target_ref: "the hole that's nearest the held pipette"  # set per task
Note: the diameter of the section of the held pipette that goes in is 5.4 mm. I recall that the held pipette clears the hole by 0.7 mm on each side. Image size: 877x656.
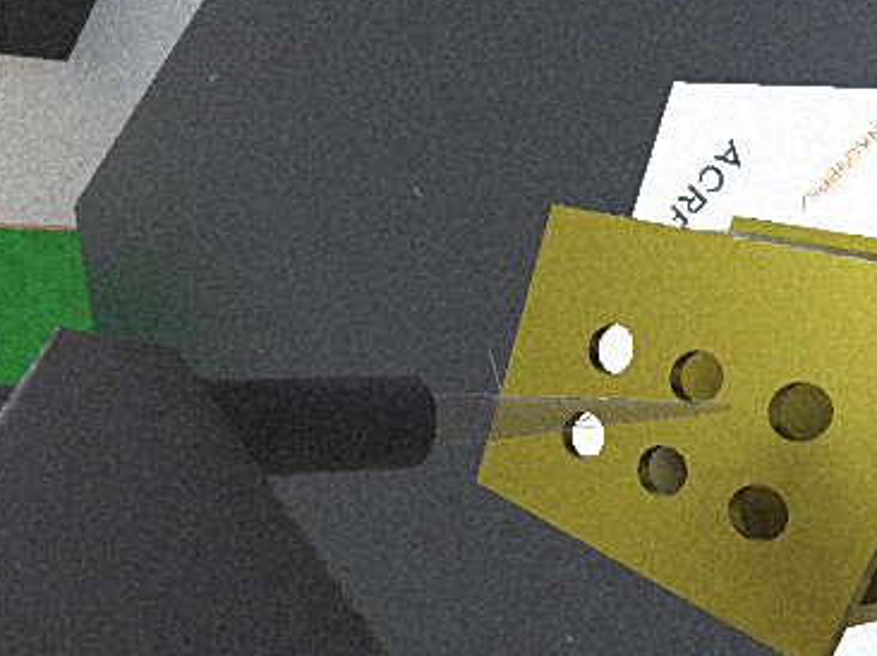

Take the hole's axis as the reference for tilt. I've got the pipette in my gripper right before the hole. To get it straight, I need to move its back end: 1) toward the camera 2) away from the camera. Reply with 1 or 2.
1
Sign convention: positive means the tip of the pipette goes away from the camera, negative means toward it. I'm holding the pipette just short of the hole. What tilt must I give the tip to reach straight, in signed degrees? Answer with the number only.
5
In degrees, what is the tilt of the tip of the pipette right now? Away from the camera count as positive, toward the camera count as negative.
-5°
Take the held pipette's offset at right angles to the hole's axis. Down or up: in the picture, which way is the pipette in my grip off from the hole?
up
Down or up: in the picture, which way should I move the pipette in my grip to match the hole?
down
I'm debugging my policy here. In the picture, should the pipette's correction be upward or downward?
Downward
